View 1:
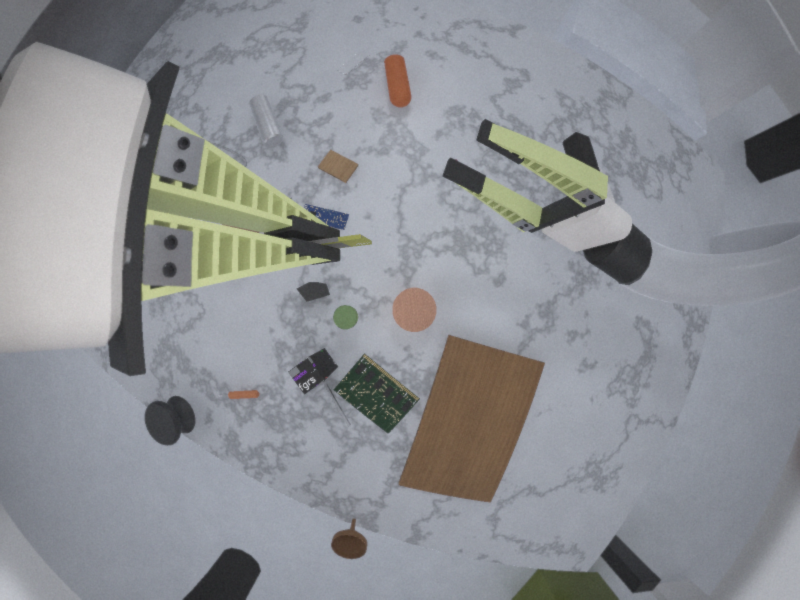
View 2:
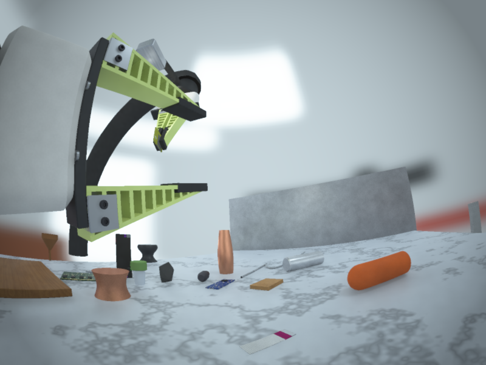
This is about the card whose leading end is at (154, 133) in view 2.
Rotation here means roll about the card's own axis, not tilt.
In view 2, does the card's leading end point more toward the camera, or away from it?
toward
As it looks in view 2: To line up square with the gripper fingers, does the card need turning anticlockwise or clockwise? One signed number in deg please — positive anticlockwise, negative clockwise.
-4
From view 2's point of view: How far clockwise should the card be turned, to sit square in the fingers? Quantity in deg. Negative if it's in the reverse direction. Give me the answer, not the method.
+4
